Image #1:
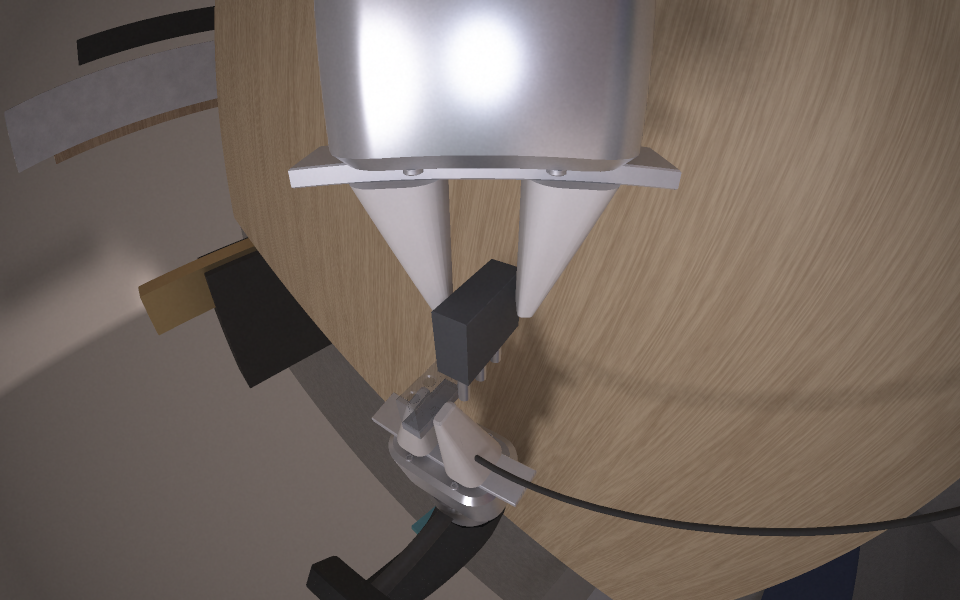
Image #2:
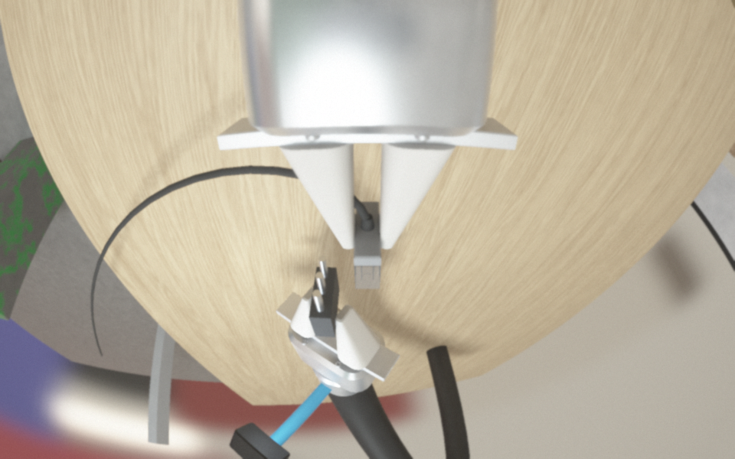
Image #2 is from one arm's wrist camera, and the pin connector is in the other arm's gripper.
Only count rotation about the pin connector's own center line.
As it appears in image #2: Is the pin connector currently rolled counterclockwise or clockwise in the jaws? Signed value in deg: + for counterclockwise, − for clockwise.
31
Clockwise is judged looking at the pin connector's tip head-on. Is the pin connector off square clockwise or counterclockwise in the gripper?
Counterclockwise
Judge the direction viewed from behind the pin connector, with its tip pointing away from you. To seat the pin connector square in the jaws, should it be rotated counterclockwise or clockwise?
Counterclockwise
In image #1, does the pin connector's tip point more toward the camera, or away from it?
Away
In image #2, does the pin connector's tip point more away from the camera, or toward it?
Toward
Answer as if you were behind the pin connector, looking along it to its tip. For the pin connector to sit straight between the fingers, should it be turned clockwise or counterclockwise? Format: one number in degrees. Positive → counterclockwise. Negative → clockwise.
31
